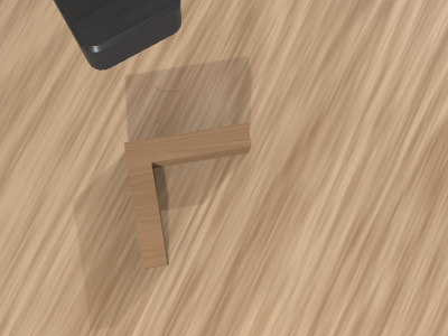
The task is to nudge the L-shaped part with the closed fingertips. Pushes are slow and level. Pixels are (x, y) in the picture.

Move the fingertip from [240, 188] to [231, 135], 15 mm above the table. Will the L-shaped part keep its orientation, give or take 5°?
No

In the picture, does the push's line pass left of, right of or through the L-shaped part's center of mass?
Right of it

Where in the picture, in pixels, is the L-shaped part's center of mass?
[170, 178]
